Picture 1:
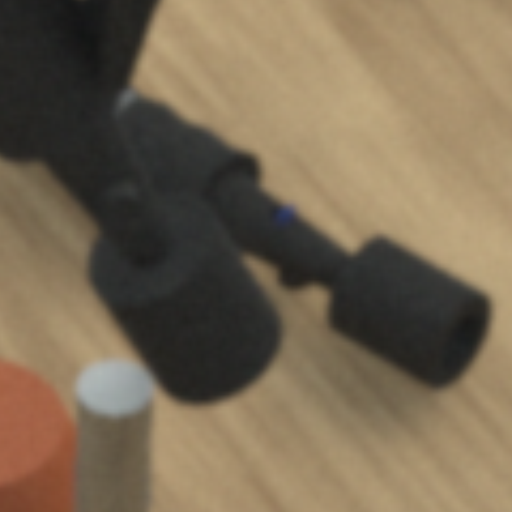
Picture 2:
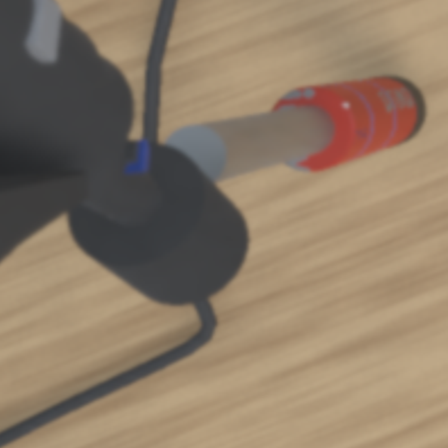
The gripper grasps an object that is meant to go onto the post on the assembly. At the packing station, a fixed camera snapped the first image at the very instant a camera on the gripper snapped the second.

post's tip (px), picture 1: (115,387)
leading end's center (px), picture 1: (220,350)
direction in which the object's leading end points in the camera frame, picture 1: [0.39, 0.70, 0.60]
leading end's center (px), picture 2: (188,248)
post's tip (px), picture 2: (194,156)
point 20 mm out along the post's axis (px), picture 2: (128,171)
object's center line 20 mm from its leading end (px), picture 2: (129,196)
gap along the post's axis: 3.3 mm
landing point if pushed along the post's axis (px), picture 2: (198,244)
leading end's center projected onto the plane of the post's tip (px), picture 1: (219,373)

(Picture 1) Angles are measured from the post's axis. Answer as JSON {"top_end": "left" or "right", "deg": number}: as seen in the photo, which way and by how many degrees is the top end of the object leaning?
{"top_end": "left", "deg": 25}

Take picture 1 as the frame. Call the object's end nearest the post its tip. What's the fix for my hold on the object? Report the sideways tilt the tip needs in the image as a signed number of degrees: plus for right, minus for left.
-25°

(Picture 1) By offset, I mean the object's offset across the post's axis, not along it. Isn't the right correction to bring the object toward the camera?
Yes

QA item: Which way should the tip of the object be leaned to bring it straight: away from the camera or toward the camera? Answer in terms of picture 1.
The tip should be leaned 5° toward the camera.

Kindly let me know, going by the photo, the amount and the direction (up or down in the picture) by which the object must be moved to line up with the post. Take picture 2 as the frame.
Up, 11.0 mm
